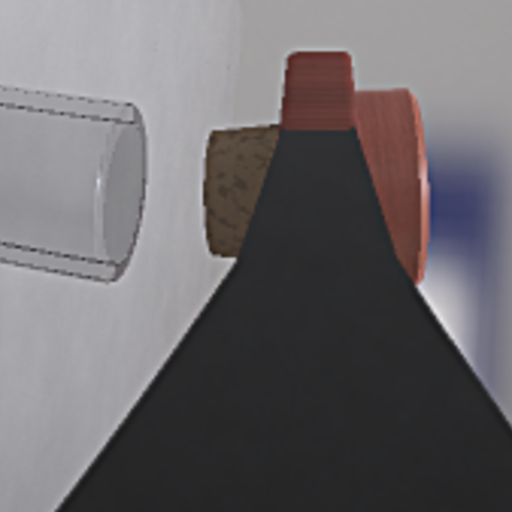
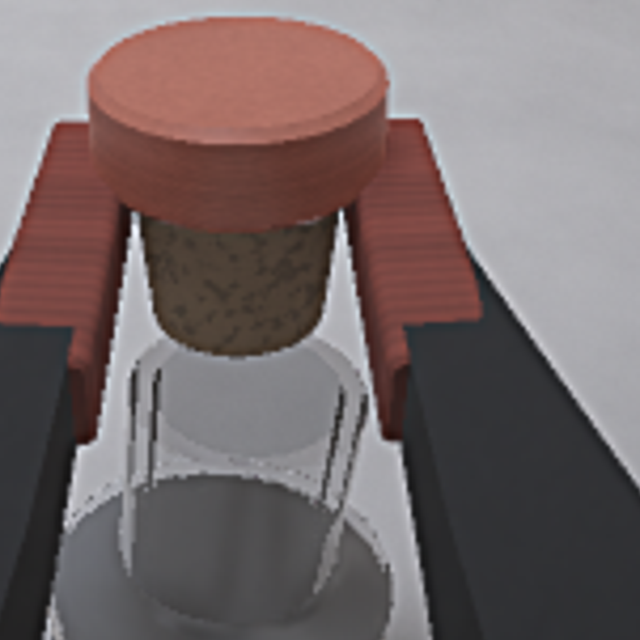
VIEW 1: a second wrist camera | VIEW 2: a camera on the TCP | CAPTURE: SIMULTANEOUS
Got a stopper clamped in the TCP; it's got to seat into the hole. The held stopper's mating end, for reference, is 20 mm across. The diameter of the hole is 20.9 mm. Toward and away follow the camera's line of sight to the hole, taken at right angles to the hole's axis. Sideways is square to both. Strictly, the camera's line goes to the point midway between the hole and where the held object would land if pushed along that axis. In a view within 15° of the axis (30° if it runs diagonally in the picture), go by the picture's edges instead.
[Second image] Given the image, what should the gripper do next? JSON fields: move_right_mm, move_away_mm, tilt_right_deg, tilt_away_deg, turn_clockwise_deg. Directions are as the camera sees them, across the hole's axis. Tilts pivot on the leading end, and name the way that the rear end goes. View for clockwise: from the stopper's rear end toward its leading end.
{"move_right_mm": 2.2, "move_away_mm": 0.8, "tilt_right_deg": 5, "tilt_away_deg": -3, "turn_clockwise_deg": 0}
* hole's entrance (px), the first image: (124, 193)
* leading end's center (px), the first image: (213, 193)
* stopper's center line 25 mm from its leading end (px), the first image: (398, 190)
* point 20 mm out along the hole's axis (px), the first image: (266, 210)
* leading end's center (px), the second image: (238, 305)
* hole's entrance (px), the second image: (249, 390)
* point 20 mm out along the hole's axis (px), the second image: (267, 248)
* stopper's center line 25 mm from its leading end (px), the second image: (237, 89)
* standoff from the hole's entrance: 12.7 mm
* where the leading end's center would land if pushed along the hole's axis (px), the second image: (228, 393)
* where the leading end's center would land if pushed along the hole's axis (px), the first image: (123, 182)
